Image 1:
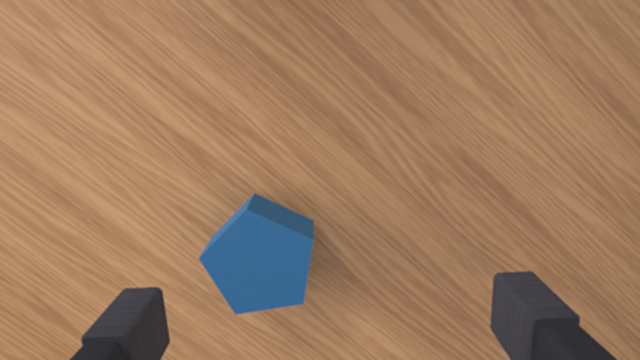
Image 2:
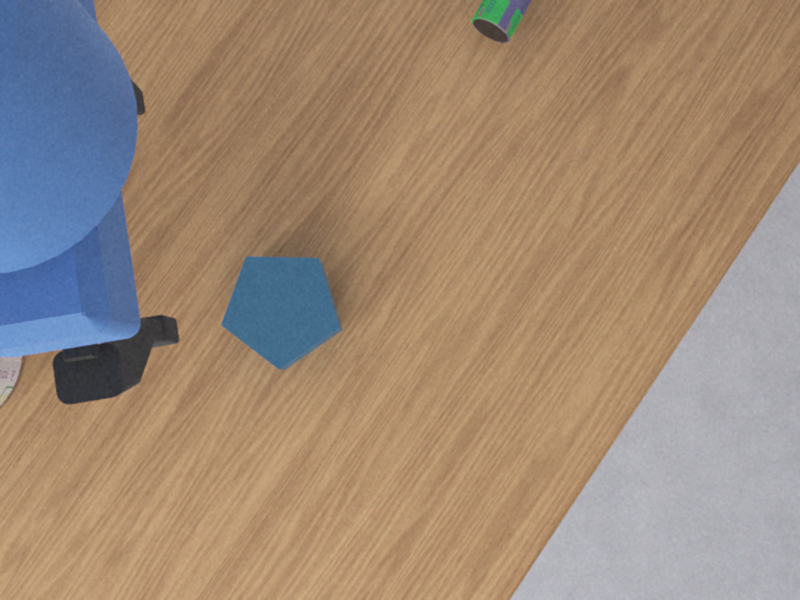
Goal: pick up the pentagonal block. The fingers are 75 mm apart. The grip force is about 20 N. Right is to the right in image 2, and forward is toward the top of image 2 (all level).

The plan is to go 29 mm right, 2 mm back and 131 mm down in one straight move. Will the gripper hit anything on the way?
Yes
